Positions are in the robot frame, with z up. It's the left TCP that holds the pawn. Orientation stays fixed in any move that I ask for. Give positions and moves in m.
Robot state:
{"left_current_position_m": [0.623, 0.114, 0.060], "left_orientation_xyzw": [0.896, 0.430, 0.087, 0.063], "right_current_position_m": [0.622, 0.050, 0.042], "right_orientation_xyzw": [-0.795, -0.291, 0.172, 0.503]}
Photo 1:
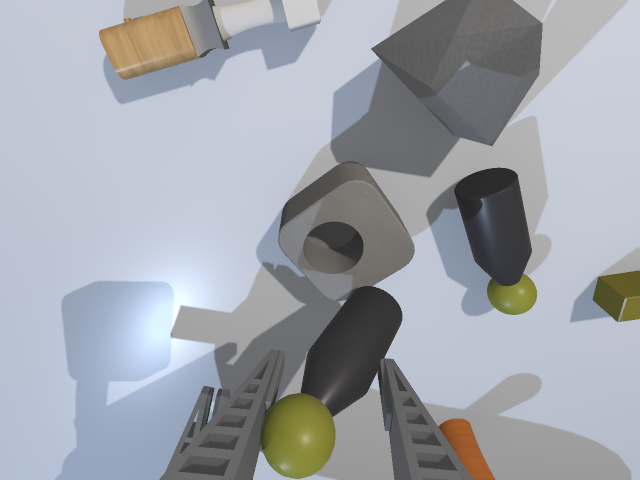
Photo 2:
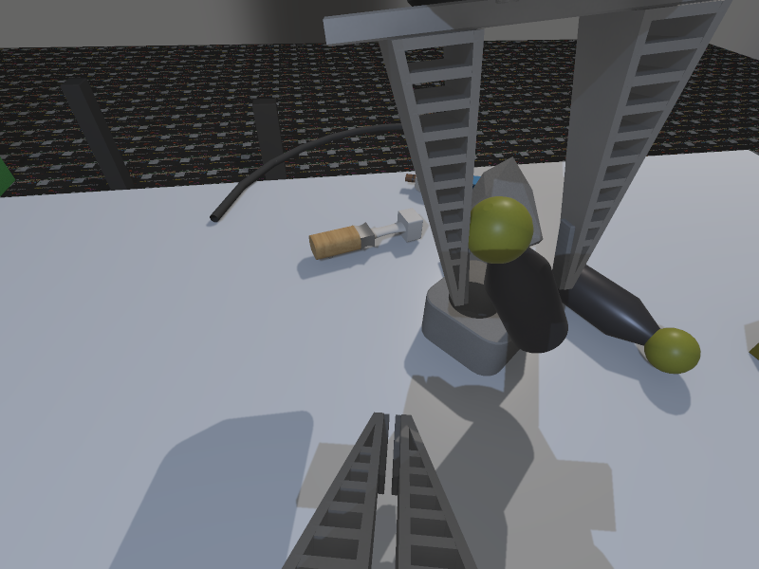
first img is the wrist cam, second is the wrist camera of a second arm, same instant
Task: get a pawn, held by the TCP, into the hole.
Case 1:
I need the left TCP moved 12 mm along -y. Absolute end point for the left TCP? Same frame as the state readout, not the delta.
[0.623, 0.102, 0.060]

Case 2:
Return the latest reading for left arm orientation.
[0.896, 0.430, 0.087, 0.063]
